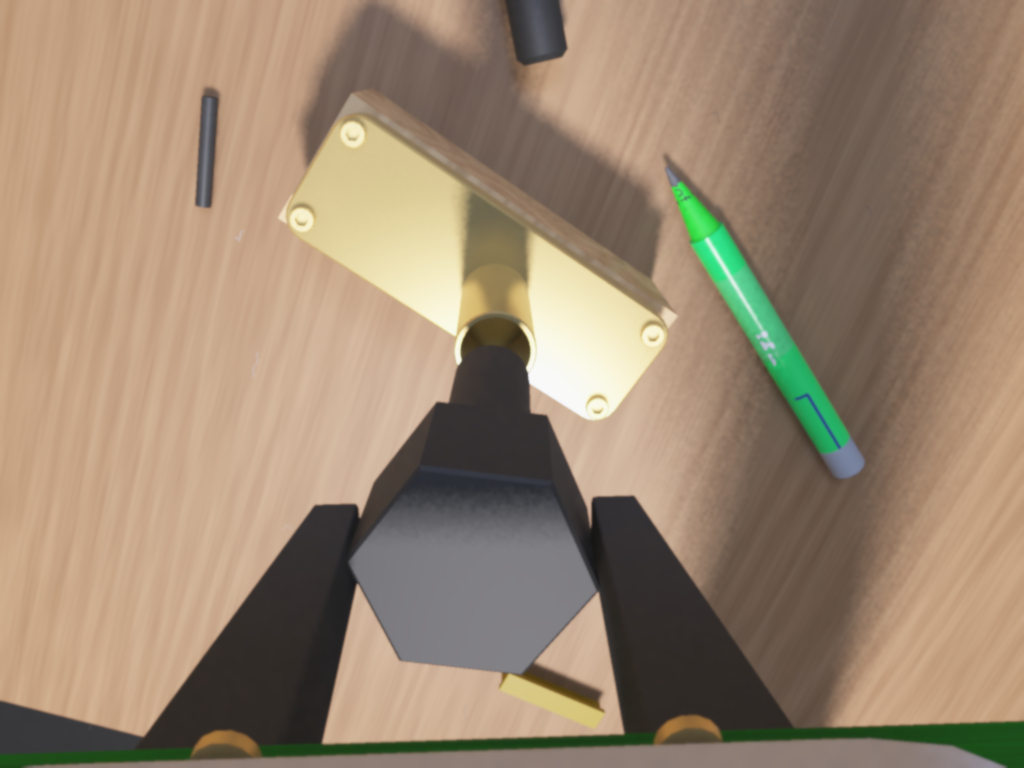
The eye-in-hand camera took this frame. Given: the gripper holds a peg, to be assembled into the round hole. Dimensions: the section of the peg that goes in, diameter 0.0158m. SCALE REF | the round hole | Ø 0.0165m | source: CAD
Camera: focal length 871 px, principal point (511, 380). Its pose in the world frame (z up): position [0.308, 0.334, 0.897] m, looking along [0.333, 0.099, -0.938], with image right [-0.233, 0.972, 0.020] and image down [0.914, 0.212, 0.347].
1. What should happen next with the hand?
Shift the peg 0.7 mm right and 0.6 mm closer to the camera. Then push it straight in.
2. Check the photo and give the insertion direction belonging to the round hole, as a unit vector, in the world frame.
[0.00, 0.00, -1.00]
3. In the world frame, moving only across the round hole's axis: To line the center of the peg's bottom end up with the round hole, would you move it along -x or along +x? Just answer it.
-x
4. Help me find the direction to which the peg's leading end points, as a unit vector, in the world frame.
[0.03, 0.04, -1.00]
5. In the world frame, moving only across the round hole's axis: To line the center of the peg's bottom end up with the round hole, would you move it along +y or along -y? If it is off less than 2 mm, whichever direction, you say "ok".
ok
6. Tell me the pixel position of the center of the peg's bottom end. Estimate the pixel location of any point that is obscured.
(492, 378)
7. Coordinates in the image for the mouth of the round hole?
(495, 351)
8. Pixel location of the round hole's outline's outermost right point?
(531, 351)
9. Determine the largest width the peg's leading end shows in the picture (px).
56 px
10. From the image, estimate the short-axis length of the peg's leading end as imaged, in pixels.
52 px
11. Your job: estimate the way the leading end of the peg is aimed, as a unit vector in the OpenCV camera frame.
[0.01, -0.31, 0.95]
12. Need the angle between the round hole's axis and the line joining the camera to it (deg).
18.4°
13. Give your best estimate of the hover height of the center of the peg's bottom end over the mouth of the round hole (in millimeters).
15.9 mm
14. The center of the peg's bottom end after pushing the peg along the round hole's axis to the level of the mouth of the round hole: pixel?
(492, 354)
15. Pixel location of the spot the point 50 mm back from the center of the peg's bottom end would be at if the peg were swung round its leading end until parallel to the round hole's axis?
(492, 487)
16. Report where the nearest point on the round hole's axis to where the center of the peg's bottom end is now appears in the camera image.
(495, 375)
